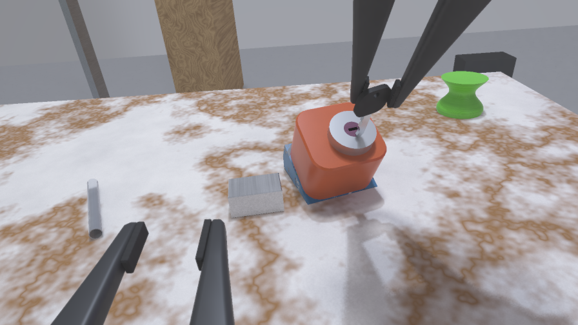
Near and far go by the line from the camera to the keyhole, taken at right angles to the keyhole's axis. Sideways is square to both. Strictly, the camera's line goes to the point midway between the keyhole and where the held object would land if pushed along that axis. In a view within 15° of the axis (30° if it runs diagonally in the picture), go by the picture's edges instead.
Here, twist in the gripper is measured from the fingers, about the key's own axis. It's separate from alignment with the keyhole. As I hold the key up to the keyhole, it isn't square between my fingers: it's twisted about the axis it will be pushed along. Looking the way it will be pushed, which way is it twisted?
Counterclockwise
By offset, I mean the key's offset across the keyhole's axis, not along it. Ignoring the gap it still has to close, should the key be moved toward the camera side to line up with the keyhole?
No
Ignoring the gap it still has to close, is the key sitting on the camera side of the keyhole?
Yes
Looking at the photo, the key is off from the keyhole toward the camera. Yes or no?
Yes
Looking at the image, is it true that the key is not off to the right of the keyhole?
No
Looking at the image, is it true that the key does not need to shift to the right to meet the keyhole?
Yes
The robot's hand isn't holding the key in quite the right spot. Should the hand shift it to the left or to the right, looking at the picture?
It should shift it to the left.
